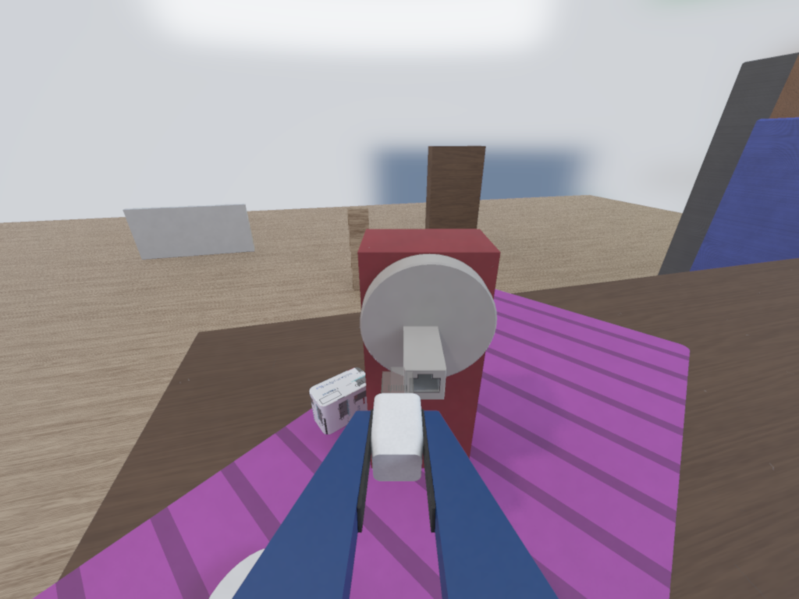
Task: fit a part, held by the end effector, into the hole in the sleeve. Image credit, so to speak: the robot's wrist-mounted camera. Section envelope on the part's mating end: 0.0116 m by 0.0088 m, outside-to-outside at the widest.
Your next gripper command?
Move the part 10.8 mm right and 8.8 mm away from the camera. Then slide it straight in.
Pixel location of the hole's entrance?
[424, 385]
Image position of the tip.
[397, 377]
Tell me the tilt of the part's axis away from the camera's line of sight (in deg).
42°
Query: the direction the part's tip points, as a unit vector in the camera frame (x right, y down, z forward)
[0.00, -0.47, 0.88]
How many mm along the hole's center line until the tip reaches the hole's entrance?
4.6 mm
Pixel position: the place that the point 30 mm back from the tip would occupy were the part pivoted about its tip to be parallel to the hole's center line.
[397, 443]
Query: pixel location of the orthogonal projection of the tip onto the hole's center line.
[425, 393]
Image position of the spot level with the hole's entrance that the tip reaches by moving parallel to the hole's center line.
[397, 369]
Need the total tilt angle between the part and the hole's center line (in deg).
1°
